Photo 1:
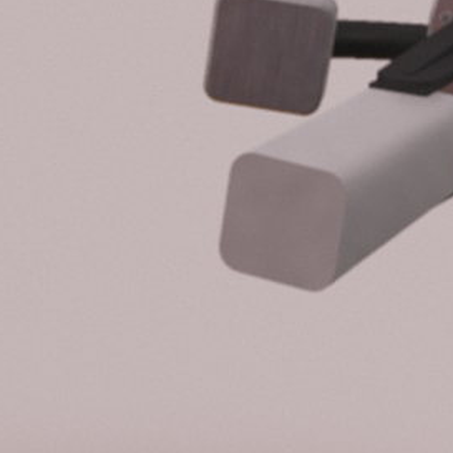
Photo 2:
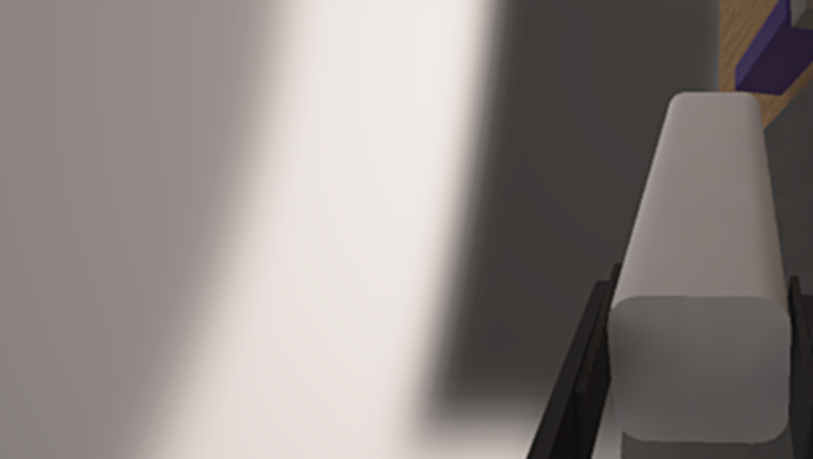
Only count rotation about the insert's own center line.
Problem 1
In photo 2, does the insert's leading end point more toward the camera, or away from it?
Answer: Away
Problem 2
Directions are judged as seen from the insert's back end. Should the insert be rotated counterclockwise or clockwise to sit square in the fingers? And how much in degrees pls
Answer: 4° clockwise
